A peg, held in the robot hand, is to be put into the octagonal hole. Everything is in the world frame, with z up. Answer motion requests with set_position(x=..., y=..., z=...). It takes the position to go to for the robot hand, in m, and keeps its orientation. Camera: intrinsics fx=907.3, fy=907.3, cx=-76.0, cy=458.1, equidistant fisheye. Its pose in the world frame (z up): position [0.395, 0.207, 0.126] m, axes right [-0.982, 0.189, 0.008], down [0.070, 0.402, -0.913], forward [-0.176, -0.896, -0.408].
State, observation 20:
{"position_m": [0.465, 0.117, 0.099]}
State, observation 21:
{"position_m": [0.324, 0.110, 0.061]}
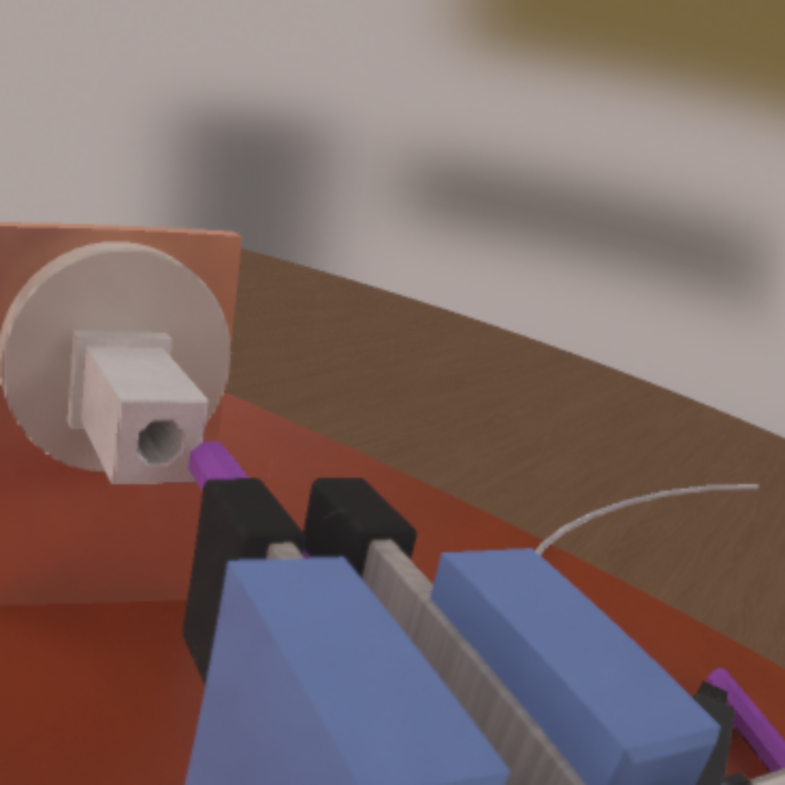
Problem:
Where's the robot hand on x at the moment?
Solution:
0.324
